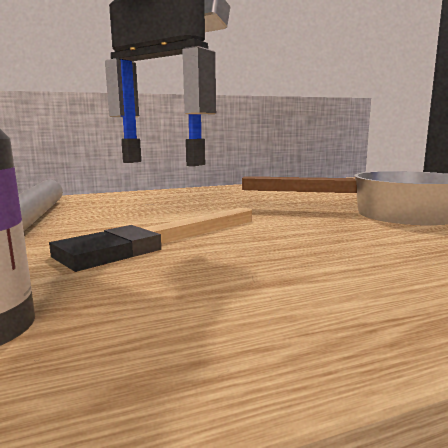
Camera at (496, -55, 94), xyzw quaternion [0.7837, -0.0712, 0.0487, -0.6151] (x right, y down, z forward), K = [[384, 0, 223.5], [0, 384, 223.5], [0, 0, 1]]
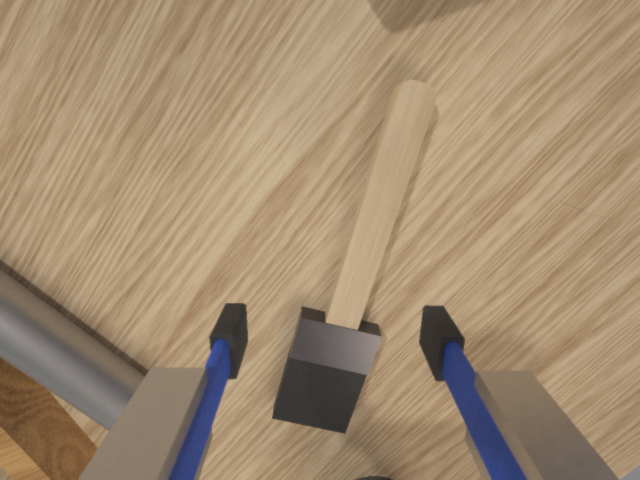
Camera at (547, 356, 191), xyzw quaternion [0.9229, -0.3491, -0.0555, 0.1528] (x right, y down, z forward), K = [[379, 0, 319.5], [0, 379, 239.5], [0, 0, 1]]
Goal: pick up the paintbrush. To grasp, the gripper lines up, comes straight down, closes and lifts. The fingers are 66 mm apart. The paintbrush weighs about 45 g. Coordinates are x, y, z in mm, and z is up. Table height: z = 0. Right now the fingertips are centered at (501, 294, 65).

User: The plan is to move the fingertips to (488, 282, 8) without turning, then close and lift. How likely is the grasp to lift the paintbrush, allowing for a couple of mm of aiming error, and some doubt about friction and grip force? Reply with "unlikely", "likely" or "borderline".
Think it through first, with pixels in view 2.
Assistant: Open fingertips: (266, 295) and (388, 297)
Their height above the table: 8 mm
Way in: clear.
The fingers overlap it by 4 mm from their tips.
Width at the pads: 19 mm
Once gripped, the pads press on it head-on.
Weight: about 45 g
Center of mass: (344, 310), 10 mm horizontally from the middle of where it's gripped
The pads can hold that.
Answer: likely

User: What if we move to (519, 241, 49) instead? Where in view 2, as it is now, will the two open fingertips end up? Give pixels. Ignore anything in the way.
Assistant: (366, 359) and (514, 361)

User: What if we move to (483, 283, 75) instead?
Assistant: (231, 384) and (407, 386)

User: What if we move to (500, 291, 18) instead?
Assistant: (268, 277) and (399, 279)

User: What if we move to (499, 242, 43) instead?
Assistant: (331, 372) and (471, 373)

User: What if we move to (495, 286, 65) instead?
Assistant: (251, 346) and (420, 348)

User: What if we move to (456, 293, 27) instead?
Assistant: (198, 336) and (331, 337)

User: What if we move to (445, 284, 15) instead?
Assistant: (203, 347) and (325, 348)
